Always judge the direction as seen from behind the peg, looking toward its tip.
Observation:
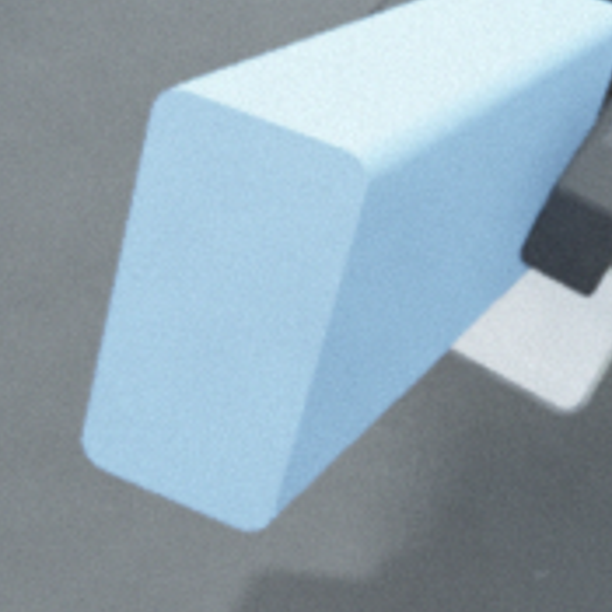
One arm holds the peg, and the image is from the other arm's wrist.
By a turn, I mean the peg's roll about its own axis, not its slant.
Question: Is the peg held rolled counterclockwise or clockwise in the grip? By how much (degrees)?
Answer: clockwise, 9°

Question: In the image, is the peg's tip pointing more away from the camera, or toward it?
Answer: toward
